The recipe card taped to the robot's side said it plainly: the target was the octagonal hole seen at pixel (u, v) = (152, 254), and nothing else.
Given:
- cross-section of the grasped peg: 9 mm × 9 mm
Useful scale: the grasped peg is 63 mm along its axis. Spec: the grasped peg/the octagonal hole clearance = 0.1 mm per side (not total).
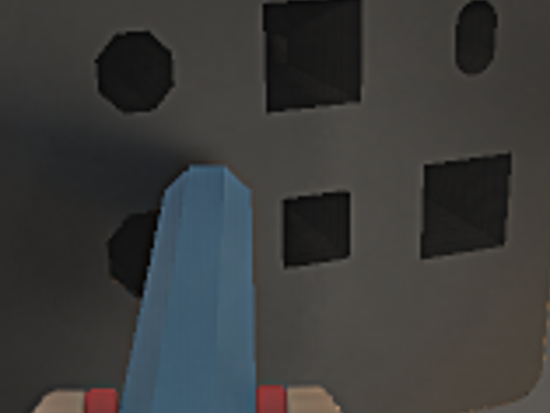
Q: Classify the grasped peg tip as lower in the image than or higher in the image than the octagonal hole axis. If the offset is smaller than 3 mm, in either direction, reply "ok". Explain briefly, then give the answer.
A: Tip at (208, 208), octagonal hole at (152, 254)
Gap along the axis ≈ 1.6 mm
Pushed straight in, it lands at (204, 204)
Its miss has a component of 43.9 px up in the image
Scale that way ≈ 9.01 px/mm
Offset = 43.9 / 9.01 = 4.9 mm
Answer: Higher
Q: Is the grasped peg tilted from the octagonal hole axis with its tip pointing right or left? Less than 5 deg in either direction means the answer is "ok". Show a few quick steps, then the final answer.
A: Tip at (208, 208)
30 mm back along its center line: (198, 324)
If it were straight, that would be at (314, 314)
The difference has a component of 110.9 px left
At about 11.63 px/mm, that's 110.9 / 11.63 = 9.5 mm
Its back end leans asin(9.5 / 30) = 18° that way, so its tip points right
Answer: Right
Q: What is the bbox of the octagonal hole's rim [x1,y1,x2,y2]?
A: [108, 211, 194, 296]
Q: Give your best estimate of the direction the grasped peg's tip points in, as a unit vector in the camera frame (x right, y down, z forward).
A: [-0.03, -0.49, 0.87]
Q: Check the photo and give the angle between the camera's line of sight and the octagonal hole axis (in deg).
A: 24 deg
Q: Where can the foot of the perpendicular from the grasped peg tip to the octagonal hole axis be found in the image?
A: (156, 259)
